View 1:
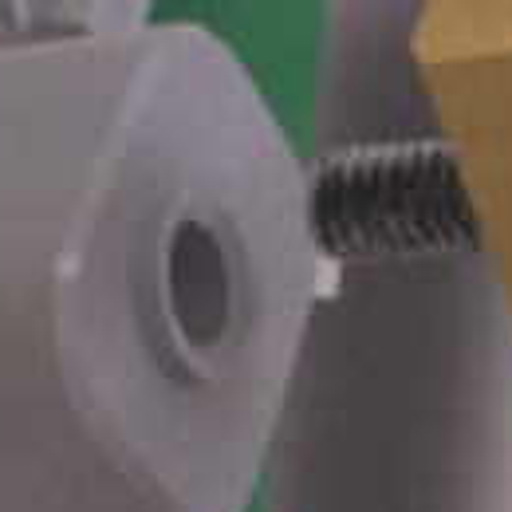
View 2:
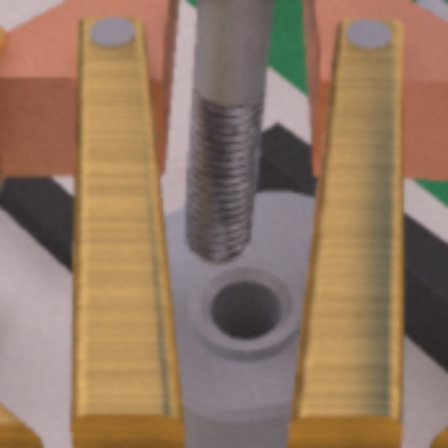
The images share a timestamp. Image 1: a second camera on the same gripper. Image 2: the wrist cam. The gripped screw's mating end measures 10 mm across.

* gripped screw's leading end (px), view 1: (330,206)
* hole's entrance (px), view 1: (212,281)
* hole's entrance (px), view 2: (246,303)
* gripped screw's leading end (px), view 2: (216,239)
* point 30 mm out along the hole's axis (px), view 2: (248,154)
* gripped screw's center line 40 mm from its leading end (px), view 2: (234,26)
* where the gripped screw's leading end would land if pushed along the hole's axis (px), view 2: (217,292)
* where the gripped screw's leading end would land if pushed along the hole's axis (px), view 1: (200,225)
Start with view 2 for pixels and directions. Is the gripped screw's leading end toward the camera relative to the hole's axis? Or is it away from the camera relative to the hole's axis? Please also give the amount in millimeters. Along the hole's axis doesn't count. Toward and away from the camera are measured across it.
away, 2.0 mm
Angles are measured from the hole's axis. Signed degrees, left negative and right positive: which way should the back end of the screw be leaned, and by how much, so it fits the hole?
-3°
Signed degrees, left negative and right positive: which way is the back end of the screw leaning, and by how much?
+3°
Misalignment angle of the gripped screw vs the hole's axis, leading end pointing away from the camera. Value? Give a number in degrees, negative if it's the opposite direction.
1
